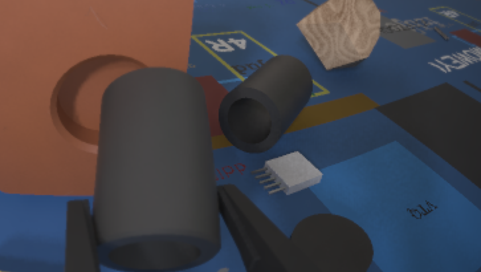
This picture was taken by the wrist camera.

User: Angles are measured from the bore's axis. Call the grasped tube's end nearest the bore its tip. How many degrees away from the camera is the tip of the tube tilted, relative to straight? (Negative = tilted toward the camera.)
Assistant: -19°
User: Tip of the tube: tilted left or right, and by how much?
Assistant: Right by 10°
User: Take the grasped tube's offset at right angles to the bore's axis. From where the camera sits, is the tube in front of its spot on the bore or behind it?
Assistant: in front
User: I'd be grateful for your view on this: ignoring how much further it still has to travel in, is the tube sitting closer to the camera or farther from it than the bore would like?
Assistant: closer
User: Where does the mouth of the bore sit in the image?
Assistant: [108, 107]
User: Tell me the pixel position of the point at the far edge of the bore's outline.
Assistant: [117, 148]
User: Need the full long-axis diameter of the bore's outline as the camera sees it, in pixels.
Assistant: 103 px
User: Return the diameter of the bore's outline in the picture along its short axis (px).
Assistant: 88 px
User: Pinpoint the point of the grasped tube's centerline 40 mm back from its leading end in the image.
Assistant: [155, 226]
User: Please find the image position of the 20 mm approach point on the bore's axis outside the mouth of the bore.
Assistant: [112, 143]
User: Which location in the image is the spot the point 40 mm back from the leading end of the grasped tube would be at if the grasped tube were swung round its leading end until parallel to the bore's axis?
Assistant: [179, 191]
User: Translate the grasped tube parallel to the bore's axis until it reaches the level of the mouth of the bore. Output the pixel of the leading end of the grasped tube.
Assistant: [149, 92]
